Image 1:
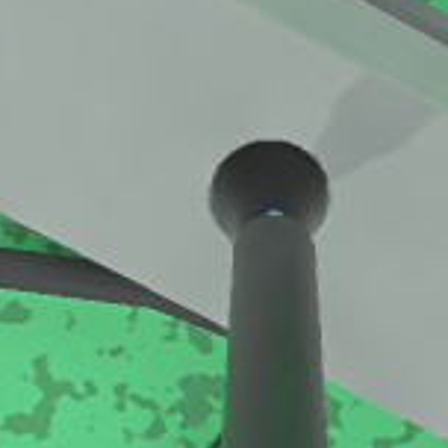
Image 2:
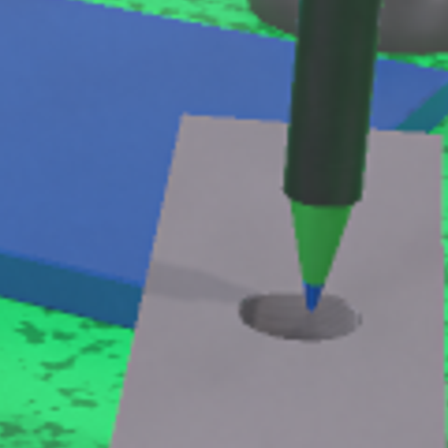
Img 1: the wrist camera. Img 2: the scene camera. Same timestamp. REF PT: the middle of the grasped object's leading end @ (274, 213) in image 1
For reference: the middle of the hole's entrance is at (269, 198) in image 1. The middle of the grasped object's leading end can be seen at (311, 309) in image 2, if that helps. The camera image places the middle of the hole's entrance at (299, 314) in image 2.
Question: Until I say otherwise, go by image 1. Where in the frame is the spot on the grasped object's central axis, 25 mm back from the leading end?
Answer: (274, 296)

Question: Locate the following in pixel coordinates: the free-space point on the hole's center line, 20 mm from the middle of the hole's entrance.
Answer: (269, 261)

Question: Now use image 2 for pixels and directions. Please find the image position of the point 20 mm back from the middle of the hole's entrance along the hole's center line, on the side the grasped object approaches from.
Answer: (316, 135)

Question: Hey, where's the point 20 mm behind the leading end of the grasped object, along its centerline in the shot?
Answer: (328, 130)

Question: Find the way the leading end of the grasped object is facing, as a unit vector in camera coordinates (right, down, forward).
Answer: [-0.02, 0.90, 0.44]

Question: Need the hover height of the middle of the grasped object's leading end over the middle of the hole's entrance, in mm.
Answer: 0

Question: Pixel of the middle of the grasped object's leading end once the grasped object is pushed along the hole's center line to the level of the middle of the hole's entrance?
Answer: (311, 310)

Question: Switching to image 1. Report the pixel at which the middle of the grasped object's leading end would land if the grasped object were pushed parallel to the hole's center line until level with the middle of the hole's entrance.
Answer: (274, 212)

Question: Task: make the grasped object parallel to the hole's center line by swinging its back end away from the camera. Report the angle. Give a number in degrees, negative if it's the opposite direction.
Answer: 0

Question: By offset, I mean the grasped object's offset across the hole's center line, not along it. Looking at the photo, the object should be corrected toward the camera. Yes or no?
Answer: Yes

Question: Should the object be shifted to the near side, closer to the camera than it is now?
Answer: Yes
